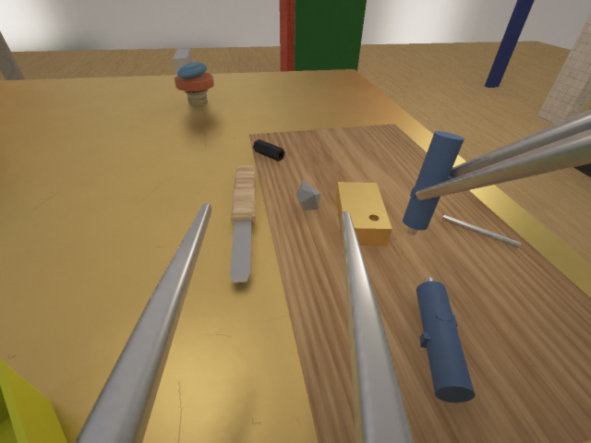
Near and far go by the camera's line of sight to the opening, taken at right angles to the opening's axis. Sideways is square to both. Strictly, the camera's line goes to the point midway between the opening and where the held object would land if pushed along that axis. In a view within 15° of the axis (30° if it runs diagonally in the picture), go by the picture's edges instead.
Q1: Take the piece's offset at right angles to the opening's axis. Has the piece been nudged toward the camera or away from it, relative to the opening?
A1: Toward it
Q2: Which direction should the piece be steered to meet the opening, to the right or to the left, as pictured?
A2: It should be steered to the left.
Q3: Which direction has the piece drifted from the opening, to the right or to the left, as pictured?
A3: It has drifted to the right.
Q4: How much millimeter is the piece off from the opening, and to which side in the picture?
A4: 29.2 mm to the right
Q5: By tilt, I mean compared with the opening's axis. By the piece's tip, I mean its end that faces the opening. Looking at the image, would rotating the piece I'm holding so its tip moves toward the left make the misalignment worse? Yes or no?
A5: Yes
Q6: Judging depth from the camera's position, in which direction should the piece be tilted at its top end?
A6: Toward the camera's position
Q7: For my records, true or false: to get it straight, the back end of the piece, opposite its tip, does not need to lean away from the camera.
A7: True
